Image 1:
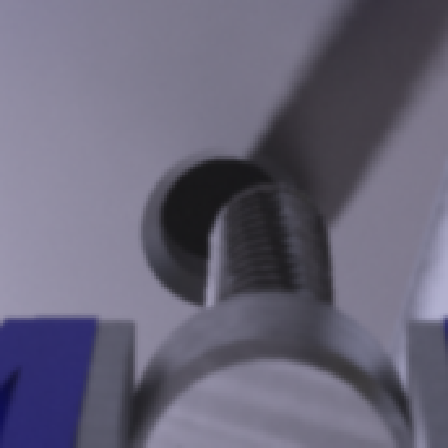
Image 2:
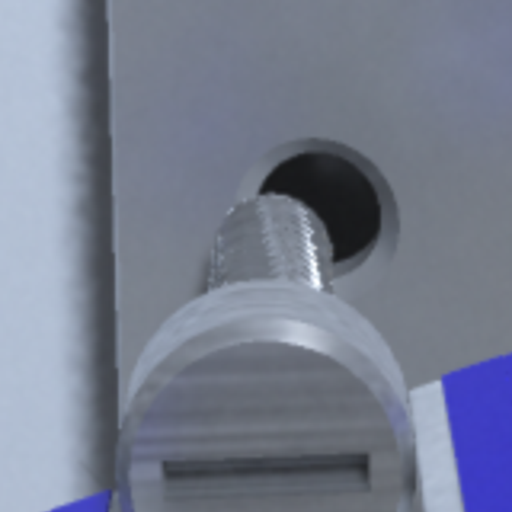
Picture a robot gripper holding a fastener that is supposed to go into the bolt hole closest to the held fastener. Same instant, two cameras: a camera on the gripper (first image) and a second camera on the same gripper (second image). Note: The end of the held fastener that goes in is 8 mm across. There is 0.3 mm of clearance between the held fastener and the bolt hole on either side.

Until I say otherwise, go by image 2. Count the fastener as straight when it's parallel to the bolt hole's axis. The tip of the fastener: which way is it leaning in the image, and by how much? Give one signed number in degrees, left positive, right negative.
6°
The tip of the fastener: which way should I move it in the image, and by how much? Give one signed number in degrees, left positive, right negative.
-6°
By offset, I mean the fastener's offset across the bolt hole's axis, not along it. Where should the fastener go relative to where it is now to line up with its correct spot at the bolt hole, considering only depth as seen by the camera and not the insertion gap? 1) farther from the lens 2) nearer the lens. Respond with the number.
2
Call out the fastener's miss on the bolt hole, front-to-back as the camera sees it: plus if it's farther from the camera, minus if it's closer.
+1.9 mm
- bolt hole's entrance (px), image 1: [224, 227]
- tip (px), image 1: [270, 239]
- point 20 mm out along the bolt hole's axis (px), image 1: [250, 393]
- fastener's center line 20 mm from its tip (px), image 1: [270, 393]
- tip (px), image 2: [271, 251]
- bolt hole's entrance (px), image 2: [315, 222]
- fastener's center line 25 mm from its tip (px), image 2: [266, 430]
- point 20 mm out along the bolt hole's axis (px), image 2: [280, 345]
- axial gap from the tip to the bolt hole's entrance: 2.3 mm
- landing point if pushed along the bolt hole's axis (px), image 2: [275, 238]
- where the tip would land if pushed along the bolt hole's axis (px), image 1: [267, 222]
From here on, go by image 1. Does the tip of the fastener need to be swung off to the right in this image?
No.
